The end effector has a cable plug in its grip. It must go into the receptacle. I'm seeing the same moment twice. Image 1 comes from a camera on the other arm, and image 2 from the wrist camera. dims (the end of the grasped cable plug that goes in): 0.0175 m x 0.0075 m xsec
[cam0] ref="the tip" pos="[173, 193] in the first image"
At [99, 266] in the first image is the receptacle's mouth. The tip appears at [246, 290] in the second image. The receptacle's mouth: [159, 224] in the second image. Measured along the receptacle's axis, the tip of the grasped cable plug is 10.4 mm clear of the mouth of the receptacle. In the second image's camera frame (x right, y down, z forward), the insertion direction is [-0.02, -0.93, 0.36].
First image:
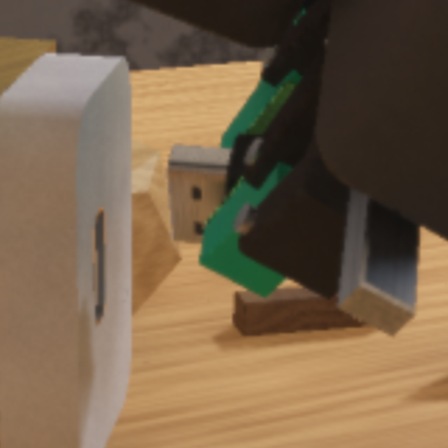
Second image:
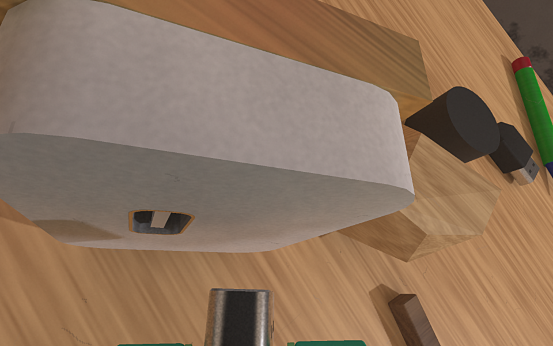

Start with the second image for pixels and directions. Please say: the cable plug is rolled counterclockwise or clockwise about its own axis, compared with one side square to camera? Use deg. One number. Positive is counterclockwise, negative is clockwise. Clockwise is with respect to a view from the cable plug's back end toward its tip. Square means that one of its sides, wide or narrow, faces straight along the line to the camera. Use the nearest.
6
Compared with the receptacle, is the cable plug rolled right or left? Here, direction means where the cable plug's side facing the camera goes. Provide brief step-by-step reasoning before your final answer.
Across its tip, its midline runs from [220, 289] to [273, 290]
Matched to the receptacle, that would run from [220, 289] to [271, 291]
So it's rolled about 25° left
So: left
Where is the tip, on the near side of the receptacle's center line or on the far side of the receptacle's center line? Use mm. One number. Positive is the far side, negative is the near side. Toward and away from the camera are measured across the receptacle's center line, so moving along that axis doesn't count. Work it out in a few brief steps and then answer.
The second image: tip at [246, 290], receptacle at [159, 224]
The first image: tip at [173, 193], receptacle at [99, 266]
Let g be the gap along the axis, d the offset away from the second image's camera, and s the offset to the right in the second image
s ≈ 13.5 mm
In the second image it looks 8.4 mm out along the axis: 0.98 g + 0.19 d - 0.02 s = 8.4
In the first image it looks -12.9 mm across the axis (down is positive): 0.87 d - 0.49 s = -12.9
Solving: g = 10.2 mm, d = -7.2 mm
So: -7.2
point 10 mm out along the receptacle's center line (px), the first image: [160, 270]
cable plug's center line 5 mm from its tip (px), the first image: [203, 196]
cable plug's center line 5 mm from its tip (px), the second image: [244, 330]
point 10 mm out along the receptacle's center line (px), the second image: [151, 289]
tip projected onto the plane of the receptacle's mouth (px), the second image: [247, 217]
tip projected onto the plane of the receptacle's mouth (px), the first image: [112, 189]
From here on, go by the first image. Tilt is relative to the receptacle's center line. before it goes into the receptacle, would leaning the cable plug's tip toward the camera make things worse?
no
